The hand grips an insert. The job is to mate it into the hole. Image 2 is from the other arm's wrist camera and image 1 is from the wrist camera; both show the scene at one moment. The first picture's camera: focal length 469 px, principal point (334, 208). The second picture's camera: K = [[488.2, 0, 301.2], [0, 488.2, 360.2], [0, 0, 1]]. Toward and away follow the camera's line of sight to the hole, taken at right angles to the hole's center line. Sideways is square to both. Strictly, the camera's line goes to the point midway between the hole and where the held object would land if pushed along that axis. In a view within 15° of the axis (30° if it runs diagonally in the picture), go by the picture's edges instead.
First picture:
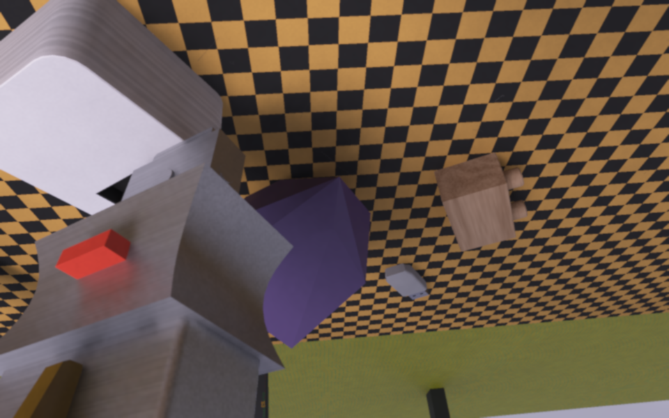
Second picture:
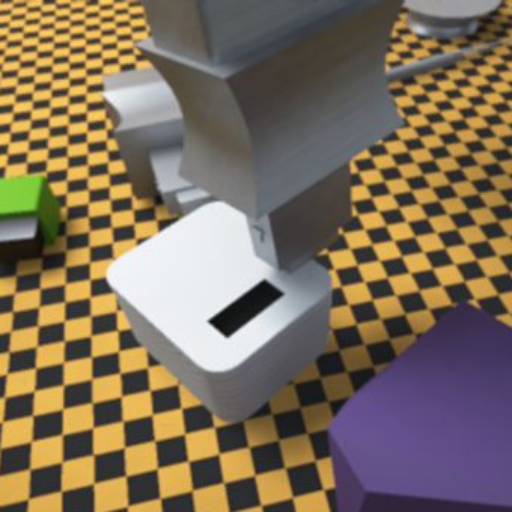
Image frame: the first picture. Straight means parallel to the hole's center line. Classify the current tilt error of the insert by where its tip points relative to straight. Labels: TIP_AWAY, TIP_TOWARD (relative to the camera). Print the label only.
TIP_AWAY
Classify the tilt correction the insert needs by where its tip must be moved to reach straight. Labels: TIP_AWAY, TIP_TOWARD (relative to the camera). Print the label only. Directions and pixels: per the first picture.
TIP_TOWARD
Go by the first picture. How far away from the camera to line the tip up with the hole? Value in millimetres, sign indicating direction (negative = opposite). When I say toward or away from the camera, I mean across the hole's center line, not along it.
+25
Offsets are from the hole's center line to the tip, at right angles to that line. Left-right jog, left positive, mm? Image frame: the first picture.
16 mm
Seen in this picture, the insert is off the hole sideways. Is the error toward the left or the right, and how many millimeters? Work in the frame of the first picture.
Toward the right, 16 mm
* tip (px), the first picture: (192, 149)
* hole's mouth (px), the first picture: (132, 187)
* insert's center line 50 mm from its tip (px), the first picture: (151, 290)
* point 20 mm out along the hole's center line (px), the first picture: (122, 238)
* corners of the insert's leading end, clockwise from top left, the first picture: (156, 153), (212, 126), (229, 144), (175, 169)
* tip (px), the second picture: (306, 252)
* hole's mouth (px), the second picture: (246, 307)
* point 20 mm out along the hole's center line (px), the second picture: (239, 261)
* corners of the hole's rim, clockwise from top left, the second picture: (207, 321), (264, 279), (283, 294), (227, 337)
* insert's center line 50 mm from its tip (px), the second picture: (285, 98)
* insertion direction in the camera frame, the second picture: [0.01, 0.55, 0.83]
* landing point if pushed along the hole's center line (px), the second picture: (306, 253)
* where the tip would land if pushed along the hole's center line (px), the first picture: (193, 147)
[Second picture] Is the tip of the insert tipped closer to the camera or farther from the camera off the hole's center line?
closer
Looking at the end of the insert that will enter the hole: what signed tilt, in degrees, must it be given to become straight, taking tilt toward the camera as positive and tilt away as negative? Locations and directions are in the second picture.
-5°
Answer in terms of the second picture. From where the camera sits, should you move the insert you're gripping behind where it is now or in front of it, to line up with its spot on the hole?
In front
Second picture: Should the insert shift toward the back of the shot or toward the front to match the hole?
Toward the front
